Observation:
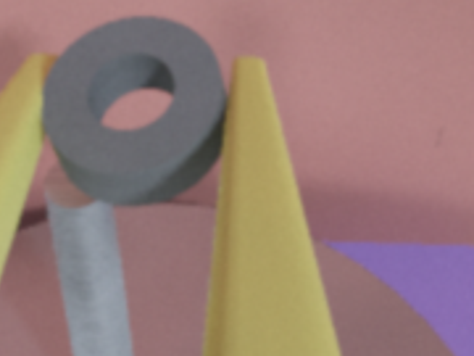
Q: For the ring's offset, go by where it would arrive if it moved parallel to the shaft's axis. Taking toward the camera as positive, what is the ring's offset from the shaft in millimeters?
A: 4.3 mm

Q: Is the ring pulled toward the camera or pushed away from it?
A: pulled

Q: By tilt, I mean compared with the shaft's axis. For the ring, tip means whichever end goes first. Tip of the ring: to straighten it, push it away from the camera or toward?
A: Toward

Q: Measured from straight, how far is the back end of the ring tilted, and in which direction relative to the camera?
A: 6.2°, toward the camera

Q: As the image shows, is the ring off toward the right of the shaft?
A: Yes

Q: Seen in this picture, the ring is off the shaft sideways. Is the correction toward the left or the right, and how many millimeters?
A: Toward the left, 9.6 mm

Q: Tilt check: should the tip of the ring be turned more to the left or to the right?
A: left

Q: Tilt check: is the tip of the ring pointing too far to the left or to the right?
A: right

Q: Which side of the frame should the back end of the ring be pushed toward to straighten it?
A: Right
